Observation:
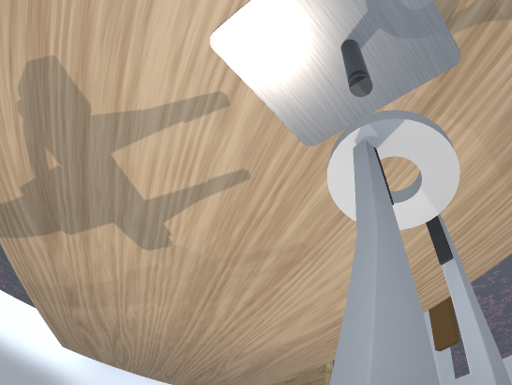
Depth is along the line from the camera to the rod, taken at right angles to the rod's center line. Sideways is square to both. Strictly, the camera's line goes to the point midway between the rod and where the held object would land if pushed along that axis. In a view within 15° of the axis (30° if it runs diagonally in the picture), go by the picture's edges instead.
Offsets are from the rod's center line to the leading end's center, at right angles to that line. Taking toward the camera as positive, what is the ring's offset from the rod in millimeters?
-8 mm

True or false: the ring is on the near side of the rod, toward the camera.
False

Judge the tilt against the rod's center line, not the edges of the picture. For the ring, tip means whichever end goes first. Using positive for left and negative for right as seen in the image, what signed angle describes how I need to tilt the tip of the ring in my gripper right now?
5°

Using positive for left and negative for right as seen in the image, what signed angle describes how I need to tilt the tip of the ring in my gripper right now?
5°

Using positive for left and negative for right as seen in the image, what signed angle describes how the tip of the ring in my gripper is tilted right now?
-5°

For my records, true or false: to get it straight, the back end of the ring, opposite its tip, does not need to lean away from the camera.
False

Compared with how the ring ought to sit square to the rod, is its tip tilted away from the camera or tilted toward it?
Away from the camera

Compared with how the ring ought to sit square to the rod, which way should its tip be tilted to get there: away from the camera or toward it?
Toward it

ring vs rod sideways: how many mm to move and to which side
4 mm, left

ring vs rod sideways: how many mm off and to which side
4 mm, right

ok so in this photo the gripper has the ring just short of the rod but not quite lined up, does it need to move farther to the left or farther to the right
farther to the left
